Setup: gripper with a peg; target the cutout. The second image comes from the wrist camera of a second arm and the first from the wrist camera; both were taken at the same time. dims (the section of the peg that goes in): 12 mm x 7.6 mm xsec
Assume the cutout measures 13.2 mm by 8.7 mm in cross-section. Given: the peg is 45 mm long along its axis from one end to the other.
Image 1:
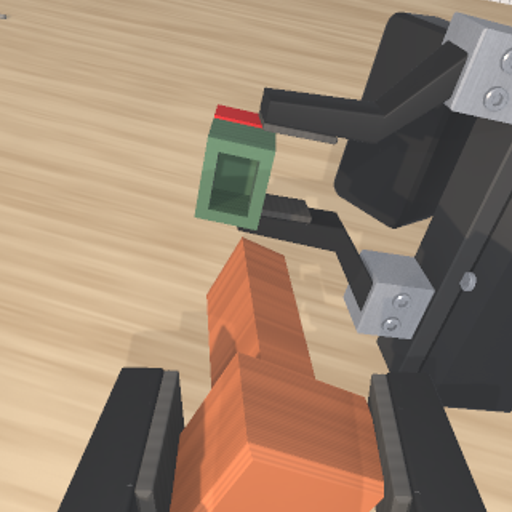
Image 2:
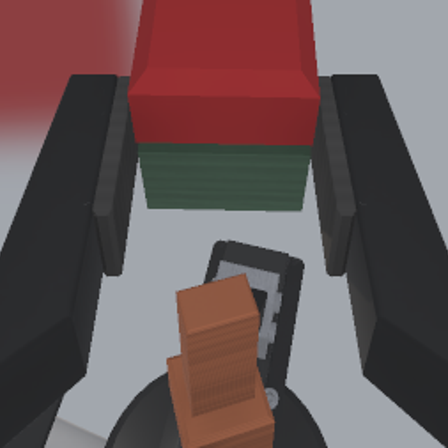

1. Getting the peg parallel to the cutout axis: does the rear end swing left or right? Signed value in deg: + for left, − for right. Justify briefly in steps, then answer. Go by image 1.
Tip at (244, 273)
30 mm back along its center line: (264, 412)
If it were straight, that would be at (231, 407)
The difference has a component of 34.3 px right
At about 8.38 px/mm, that's 34.3 / 8.38 = 4.1 mm
Its rear end leans asin(4.1 / 30) = 8° that way, so its tip points left
So: +8

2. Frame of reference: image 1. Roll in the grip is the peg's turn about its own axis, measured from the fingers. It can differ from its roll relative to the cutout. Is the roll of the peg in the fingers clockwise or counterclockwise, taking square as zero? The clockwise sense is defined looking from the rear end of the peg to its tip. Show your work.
Across its tip, its midline runs from (226, 266) to (261, 280)
Square in the fingers, that would run from (224, 274) to (264, 272)
So it's rolled about 30° clockwise
So: Clockwise

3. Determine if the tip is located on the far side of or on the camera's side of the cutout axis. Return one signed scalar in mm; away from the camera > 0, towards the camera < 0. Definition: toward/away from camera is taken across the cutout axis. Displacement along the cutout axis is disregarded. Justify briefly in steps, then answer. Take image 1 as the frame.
Image 1: tip at (244, 273), cutout at (233, 185)
Image 2: tip at (216, 301), cutout at (225, 159)
Let g be the gap along the axis, d the offset away from image 1's camera, and s the offset to the right in image 1
s ≈ 4.1 mm
In image 1 it looks 13.3 mm out along the axis: 0.41 g + 0.91 d - 0.04 s = 13.3
In image 2 it looks 22.3 mm out along the axis: 0.53 g + 0.08 d + 0.84 s = 22.3
Solving: g = 35.8 mm, d = -1.3 mm
So: -1.3

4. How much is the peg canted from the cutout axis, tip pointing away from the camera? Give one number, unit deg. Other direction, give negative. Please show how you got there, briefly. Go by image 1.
Tip at (244, 273)
30 mm back along its center line: (264, 412)
If it were straight, that would be at (231, 407)
The difference has a component of 2.2 px away from the camera
At about 6.04 px/mm, that's 2.2 / 6.04 = 0.4 mm
Its rear end leans asin(0.4 / 30) = 1° that way, so its tip points towards the camera
So: -1

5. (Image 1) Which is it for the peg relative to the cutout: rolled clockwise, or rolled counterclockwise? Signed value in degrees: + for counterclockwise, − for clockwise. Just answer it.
-18

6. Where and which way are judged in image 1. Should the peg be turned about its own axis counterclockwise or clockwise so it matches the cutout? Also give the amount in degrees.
Counterclockwise, 18°
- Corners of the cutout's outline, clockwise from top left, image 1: (218, 151), (260, 161), (247, 217), (208, 209)
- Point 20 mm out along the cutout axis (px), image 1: (225, 230)
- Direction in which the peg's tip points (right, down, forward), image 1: [-0.11, -0.59, 0.80]
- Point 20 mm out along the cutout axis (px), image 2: (226, 233)
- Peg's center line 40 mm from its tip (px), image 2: (218, 407)
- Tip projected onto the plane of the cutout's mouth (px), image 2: (213, 187)
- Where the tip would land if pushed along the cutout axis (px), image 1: (253, 183)

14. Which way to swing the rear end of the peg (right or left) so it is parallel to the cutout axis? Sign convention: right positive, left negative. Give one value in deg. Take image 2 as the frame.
0

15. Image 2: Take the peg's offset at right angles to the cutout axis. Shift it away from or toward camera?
Away

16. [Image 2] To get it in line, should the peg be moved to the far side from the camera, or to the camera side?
To the far side from the camera, 3.9 mm.
